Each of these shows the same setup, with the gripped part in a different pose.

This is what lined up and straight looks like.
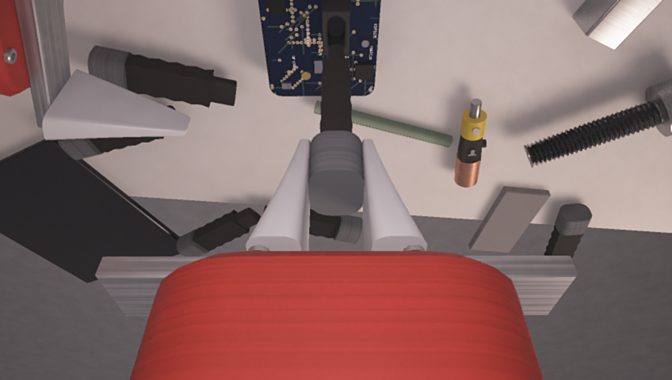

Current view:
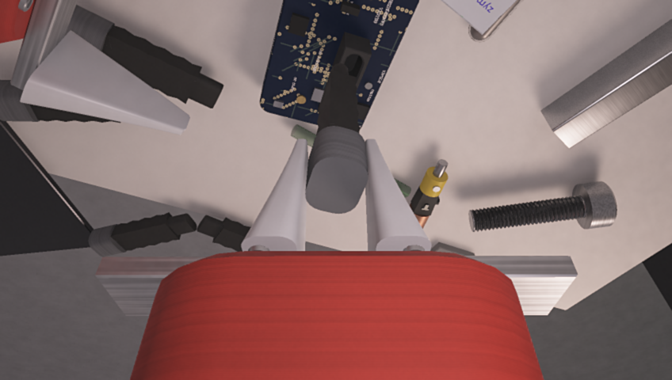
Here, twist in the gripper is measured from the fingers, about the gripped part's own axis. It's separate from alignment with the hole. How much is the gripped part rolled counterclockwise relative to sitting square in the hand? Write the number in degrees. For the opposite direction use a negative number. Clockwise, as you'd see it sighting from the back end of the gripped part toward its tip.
-17

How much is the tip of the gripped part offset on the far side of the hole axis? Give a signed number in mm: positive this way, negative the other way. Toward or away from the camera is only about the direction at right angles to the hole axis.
-3

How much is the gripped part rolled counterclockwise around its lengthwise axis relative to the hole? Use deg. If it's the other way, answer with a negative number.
1

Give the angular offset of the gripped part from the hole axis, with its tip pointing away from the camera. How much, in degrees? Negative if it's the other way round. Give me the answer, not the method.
7

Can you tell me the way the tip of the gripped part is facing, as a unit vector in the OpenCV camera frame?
[0.00, -0.62, 0.78]

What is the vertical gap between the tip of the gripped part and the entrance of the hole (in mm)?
12 mm

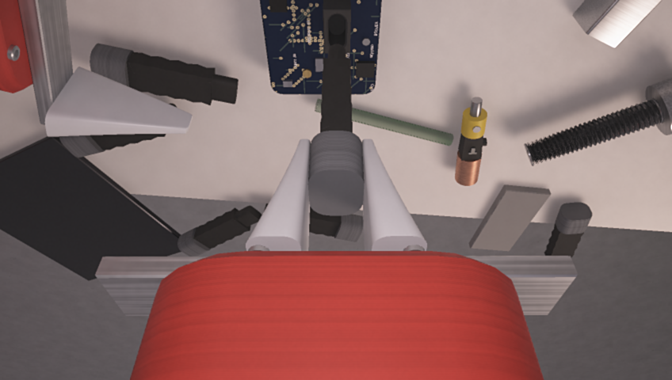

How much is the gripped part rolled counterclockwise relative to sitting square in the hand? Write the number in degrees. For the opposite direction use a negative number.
0

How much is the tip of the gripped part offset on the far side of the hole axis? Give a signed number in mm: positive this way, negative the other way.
0

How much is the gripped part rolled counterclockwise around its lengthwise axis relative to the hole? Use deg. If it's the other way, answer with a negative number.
0

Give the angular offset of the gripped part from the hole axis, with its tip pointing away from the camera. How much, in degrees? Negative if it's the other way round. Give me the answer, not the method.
0

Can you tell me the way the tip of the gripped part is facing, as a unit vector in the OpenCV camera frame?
[0.00, -0.74, 0.67]

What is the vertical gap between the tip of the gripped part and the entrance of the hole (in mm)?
23 mm

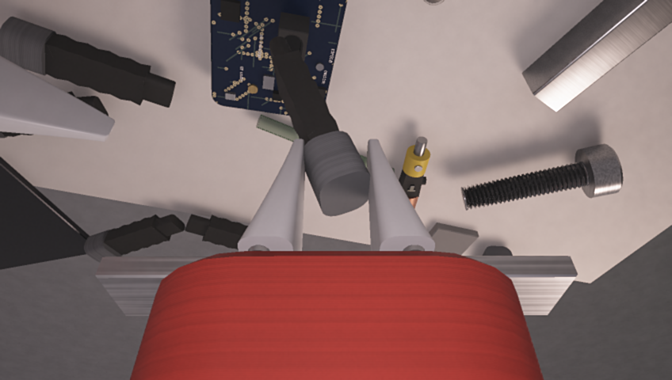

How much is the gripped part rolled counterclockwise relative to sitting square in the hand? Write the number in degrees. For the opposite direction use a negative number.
2

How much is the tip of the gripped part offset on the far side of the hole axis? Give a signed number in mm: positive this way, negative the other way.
-4

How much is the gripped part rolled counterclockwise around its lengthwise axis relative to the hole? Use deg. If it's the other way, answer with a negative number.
15

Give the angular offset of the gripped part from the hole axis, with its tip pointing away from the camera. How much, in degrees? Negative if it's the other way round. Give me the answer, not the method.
-3

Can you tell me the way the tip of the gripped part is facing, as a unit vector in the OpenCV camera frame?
[-0.35, -0.76, 0.55]

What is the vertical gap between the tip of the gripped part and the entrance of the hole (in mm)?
8 mm

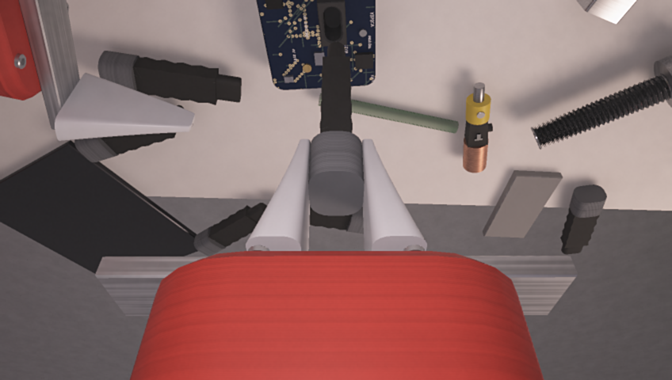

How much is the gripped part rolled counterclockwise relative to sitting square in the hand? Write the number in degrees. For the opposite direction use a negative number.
0

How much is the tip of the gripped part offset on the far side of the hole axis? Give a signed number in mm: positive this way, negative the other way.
0

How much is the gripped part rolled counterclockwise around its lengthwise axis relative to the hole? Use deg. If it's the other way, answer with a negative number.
-4

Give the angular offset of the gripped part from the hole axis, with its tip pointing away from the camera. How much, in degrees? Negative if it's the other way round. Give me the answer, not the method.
-1

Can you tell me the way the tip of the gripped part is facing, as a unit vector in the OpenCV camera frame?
[0.00, -0.75, 0.66]

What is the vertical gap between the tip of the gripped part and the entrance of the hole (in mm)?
29 mm

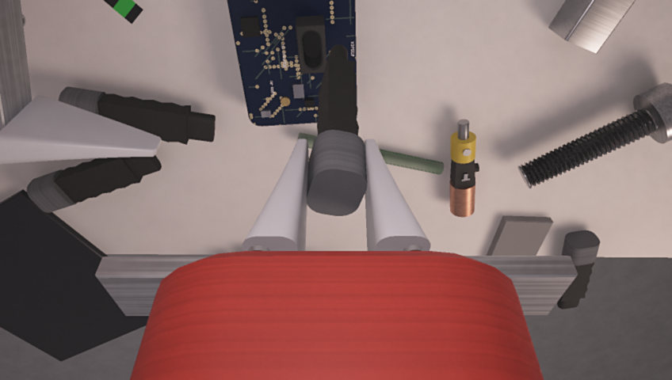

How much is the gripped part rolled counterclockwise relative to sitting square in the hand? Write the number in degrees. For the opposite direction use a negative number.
-14

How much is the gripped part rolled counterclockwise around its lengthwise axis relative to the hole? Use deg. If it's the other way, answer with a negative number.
-16

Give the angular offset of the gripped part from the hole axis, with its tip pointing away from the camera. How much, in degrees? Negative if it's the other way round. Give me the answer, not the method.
-10

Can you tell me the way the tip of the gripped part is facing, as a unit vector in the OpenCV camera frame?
[0.00, -0.74, 0.67]

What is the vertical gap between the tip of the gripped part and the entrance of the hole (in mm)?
13 mm

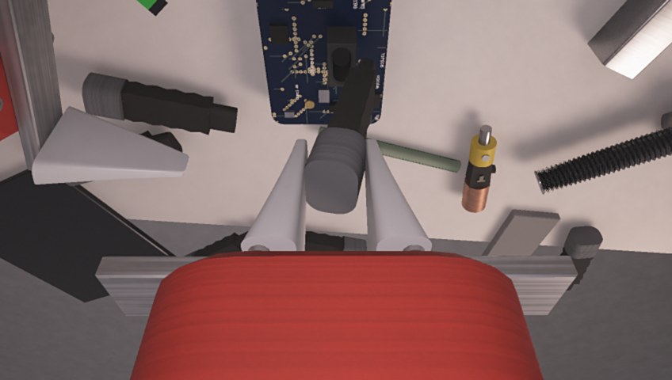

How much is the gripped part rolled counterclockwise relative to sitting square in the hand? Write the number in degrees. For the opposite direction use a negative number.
-1

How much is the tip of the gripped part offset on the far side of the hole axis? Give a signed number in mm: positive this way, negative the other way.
2

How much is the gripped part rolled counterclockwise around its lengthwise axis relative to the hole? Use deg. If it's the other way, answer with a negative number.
0

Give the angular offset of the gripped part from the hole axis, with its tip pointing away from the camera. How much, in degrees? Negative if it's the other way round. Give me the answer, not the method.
7

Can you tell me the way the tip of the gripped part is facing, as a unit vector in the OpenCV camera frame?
[0.20, -0.65, 0.73]

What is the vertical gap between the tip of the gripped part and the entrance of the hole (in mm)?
4 mm

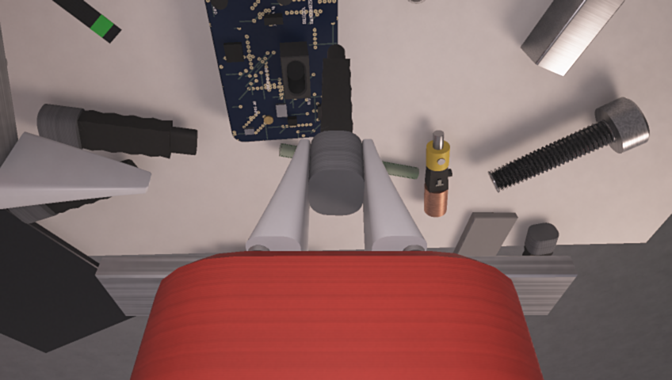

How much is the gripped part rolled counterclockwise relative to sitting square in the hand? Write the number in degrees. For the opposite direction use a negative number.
-1

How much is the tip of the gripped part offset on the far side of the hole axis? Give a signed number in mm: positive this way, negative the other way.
-11

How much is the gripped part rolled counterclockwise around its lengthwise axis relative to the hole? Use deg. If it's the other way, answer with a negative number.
-1

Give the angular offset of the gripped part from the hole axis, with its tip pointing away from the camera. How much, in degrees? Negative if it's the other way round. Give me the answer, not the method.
-3

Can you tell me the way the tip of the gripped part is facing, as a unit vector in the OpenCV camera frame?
[0.00, -0.74, 0.67]

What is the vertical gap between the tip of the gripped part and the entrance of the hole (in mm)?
10 mm
